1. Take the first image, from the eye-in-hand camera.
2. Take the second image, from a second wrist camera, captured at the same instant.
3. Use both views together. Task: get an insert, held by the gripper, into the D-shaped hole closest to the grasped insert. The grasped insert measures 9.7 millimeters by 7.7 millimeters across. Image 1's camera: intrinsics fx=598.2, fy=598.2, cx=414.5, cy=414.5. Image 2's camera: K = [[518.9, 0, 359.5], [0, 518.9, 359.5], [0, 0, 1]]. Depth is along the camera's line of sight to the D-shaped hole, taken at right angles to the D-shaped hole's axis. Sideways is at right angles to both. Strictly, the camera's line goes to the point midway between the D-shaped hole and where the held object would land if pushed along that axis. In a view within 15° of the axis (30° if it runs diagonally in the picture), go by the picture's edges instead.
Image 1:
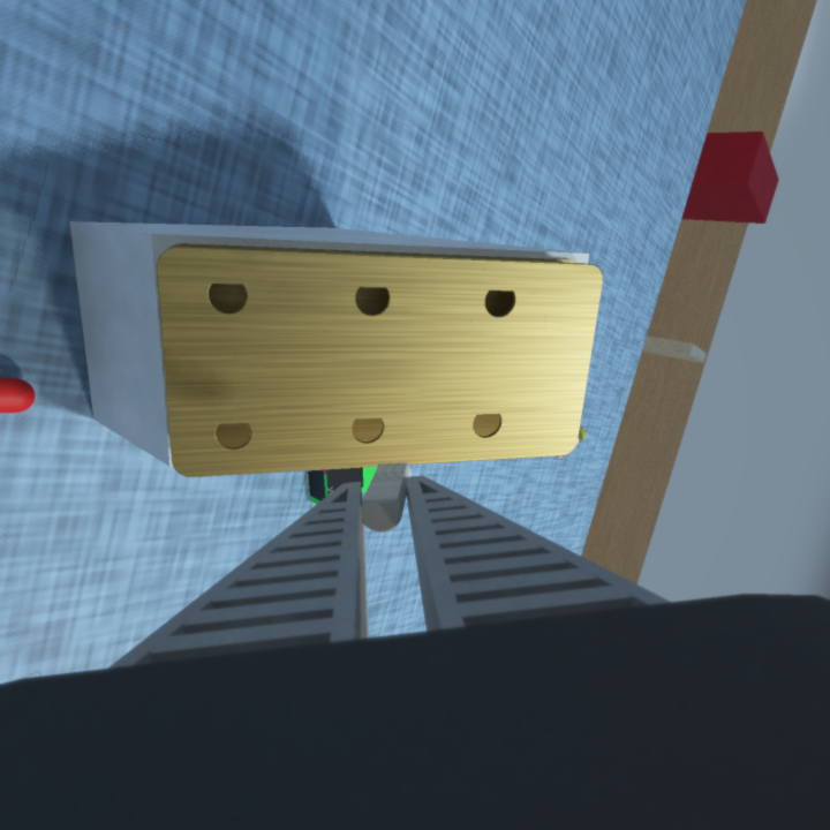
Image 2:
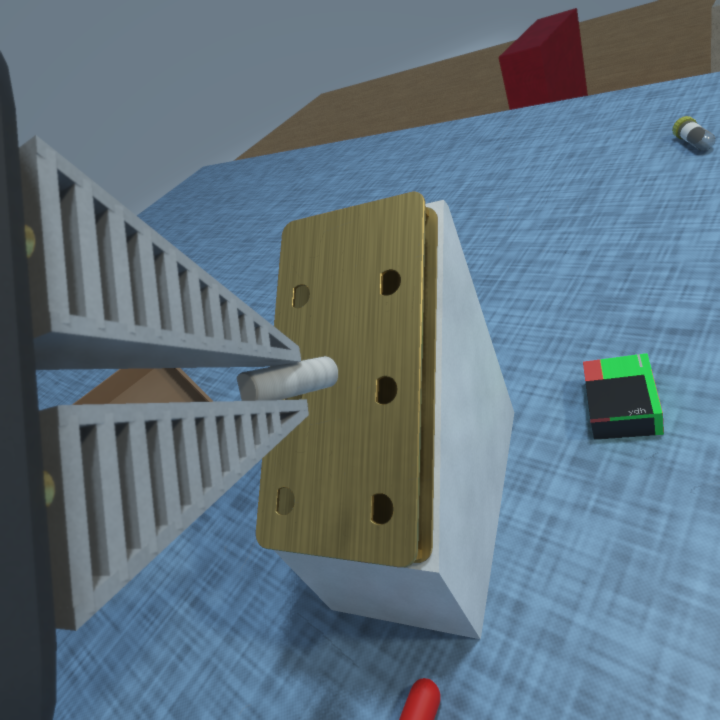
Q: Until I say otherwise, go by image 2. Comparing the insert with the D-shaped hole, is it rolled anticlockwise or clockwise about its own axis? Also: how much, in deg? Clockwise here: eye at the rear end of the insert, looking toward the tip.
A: anticlockwise, 7 degrees

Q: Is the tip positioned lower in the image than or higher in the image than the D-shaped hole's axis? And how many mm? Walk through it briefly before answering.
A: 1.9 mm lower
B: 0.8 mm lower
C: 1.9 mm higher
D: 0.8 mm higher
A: Tip at (327, 371), D-shaped hole at (384, 390)
Gap along the axis ≈ 38.1 mm
Pushed straight in, it lands at (381, 391)
Its miss has a component of 2.0 px toward the bottom of the picture
Scale that way ≈ 2.65 px/mm
Offset = 2.0 / 2.65 = 0.8 mm
Final answer: B

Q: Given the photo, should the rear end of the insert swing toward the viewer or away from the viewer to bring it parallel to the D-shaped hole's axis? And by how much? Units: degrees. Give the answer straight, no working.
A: toward, 2 degrees

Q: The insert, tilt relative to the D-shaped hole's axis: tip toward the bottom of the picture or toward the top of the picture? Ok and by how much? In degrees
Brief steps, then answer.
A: Tip at (327, 371)
30 mm back along its center line: (254, 388)
If it were straight, that would be at (266, 349)
The difference has a component of 40.5 px toward the bottom of the picture
At about 3.72 px/mm, that's 40.5 / 3.72 = 10.9 mm
Its rear end leans asin(10.9 / 30) = 21° that way, so its tip points toward the top of the picture
Final answer: up, 21 degrees

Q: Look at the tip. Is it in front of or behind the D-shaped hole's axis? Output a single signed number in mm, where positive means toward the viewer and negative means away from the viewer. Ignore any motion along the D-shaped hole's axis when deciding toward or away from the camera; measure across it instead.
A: -0.7

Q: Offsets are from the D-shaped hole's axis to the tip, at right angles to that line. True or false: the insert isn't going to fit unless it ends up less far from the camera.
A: True
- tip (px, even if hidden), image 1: (393, 472)
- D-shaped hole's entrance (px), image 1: (368, 428)
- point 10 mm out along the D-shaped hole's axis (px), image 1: (374, 438)
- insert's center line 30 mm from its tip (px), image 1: (382, 507)
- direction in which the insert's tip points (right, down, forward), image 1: [0.05, -0.17, 0.98]
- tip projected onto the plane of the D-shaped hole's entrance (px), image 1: (366, 425)

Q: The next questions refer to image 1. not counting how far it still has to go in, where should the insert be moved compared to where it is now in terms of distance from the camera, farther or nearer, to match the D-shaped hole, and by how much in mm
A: farther, 1.1 mm

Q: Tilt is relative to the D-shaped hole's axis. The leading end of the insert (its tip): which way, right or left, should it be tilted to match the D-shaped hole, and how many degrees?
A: Left, 12°
